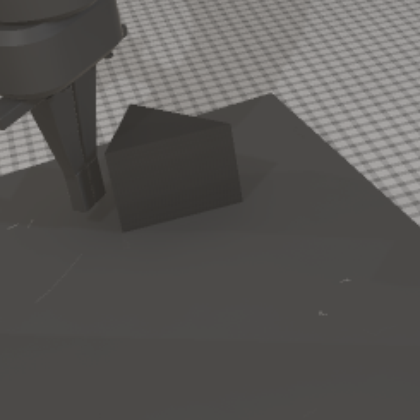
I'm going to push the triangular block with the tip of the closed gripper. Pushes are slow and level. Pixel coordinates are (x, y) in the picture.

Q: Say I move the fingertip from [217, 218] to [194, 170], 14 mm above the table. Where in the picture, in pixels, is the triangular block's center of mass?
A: [162, 166]

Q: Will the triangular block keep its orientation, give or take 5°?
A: No
